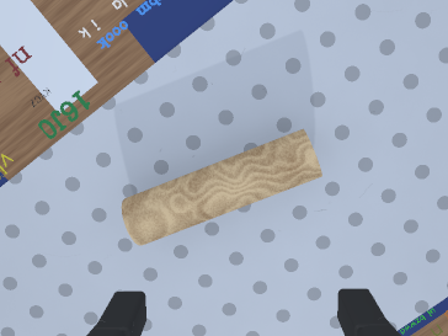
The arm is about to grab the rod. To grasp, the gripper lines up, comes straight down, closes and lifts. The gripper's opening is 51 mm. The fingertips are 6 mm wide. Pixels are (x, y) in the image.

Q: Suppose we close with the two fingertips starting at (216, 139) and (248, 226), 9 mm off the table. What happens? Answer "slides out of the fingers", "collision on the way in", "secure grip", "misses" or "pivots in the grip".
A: secure grip
